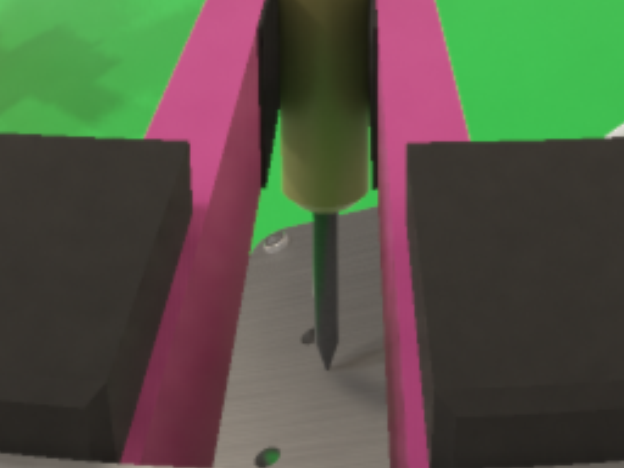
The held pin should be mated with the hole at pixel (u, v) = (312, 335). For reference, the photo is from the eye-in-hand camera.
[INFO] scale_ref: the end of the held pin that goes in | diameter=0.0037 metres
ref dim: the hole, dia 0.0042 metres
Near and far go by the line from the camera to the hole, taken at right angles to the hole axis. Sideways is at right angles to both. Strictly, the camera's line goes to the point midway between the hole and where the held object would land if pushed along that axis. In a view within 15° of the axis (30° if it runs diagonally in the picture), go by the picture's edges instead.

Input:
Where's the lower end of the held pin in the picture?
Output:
[327, 369]
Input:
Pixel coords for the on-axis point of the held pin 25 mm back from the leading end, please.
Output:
[325, 230]
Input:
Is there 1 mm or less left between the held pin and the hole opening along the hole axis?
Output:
yes
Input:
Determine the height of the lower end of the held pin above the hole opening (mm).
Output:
0.3
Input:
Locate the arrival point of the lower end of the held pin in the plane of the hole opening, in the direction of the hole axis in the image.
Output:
[328, 370]
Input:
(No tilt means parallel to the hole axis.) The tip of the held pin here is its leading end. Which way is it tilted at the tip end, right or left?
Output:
left
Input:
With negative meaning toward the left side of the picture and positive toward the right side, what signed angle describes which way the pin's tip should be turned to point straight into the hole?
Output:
+25°
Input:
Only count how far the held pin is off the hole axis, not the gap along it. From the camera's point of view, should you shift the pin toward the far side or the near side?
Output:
The far side
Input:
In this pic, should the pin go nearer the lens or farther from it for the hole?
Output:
Farther
